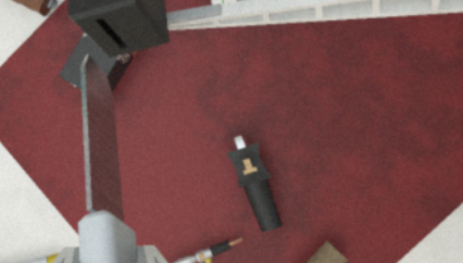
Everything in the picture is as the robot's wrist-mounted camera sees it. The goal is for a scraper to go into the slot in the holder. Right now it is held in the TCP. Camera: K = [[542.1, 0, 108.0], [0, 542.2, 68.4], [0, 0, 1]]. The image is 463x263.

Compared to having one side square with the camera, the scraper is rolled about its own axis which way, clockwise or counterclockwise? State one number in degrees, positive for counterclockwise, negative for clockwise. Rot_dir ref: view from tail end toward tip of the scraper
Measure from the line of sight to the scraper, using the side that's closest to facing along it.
25
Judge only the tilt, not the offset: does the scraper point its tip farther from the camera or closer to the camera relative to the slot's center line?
farther
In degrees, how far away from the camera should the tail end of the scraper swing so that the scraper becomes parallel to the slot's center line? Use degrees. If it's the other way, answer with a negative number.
11
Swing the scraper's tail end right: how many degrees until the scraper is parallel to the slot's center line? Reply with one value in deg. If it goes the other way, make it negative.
-1
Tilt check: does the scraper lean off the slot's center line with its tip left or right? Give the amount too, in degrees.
1° left
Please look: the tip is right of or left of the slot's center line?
left
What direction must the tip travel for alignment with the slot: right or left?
right
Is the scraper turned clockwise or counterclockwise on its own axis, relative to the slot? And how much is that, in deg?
2° counterclockwise
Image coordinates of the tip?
[96, 64]
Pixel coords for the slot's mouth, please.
[112, 34]
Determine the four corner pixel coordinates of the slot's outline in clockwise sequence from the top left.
[95, 20], [102, 18], [127, 47], [121, 48]
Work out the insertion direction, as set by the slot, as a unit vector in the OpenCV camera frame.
[-0.05, -0.89, 0.45]
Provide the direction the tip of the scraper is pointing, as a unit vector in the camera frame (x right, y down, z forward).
[-0.07, -0.79, 0.61]
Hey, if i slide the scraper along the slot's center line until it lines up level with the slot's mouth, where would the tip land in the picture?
[95, 38]
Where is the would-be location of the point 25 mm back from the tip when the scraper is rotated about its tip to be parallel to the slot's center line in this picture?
[99, 131]
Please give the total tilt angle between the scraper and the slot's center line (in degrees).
11
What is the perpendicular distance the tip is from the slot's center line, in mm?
6.7
